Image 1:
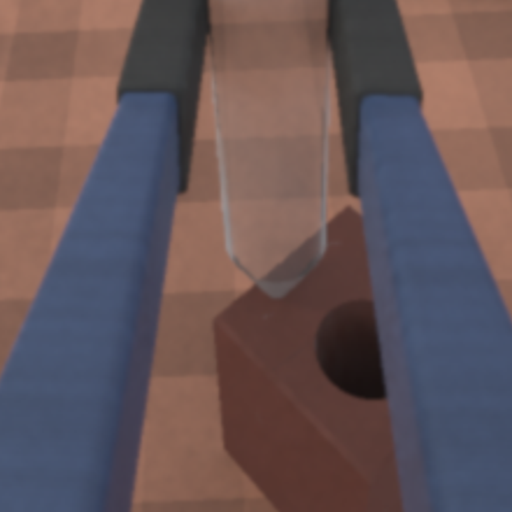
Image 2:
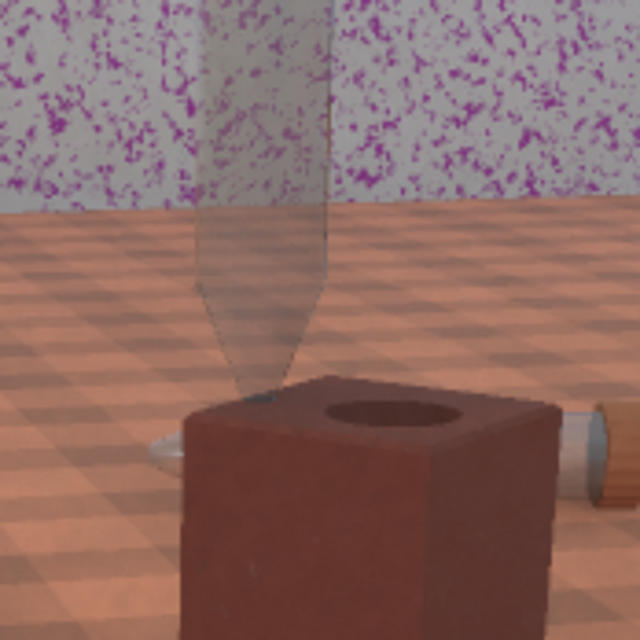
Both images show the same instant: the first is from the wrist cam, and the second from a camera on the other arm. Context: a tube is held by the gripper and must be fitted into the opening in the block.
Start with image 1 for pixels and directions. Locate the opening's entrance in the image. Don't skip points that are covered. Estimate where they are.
(367, 347)
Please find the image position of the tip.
(276, 287)
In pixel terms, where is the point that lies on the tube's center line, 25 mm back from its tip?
(274, 203)
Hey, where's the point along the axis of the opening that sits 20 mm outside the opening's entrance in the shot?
(374, 283)
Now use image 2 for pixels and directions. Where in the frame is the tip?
(258, 399)
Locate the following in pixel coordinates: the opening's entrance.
(392, 413)
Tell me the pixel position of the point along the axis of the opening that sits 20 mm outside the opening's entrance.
(400, 257)
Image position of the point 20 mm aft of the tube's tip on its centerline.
(261, 247)
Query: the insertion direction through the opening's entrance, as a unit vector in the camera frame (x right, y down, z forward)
[0.00, 0.92, 0.38]
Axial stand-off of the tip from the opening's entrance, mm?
0.2 mm
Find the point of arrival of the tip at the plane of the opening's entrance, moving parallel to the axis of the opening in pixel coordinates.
(258, 401)
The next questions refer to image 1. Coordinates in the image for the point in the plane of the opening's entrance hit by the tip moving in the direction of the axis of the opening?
(276, 287)
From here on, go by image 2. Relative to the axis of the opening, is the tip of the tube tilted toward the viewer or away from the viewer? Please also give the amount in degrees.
0 deg
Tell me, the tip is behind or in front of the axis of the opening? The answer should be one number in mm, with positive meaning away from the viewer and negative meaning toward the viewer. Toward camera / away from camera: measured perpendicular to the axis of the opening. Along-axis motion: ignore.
6.8
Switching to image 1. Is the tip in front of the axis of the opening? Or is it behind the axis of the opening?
Behind
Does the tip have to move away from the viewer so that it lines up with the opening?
No
